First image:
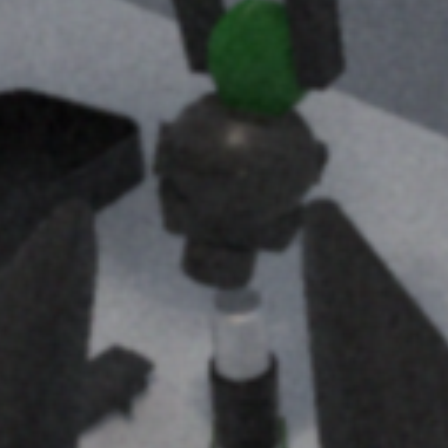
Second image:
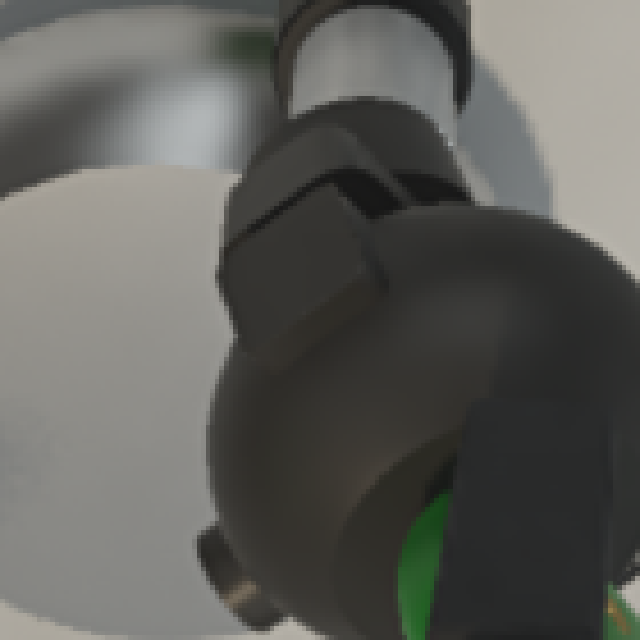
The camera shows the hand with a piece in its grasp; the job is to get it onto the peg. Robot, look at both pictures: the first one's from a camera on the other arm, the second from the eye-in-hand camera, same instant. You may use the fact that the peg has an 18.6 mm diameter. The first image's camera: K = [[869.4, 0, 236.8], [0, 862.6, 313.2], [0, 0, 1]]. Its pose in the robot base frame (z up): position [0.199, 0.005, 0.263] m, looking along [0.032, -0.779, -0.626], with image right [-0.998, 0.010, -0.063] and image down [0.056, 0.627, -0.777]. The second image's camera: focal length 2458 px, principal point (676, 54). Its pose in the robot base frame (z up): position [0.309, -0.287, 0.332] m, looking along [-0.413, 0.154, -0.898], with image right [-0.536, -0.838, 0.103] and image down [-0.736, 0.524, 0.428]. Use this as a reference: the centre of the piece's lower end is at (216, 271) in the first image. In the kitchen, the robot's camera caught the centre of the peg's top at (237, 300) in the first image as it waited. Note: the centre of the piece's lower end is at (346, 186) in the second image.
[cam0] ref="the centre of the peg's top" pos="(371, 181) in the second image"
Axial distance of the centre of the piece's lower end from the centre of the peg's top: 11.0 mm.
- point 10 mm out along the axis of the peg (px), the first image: (235, 275)
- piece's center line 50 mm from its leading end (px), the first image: (251, 118)
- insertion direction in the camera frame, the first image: [0.06, 0.78, 0.63]
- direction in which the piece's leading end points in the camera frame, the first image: [-0.21, 0.84, 0.51]
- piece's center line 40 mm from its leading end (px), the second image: (454, 441)
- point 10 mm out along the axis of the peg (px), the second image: (370, 226)
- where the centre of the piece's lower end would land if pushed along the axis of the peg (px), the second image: (348, 138)
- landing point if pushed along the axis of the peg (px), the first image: (219, 299)
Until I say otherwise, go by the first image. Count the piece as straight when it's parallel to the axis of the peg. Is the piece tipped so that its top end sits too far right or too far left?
right
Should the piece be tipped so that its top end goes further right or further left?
left
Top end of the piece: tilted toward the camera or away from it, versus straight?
Away
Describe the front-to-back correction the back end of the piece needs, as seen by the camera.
Leaning toward the camera
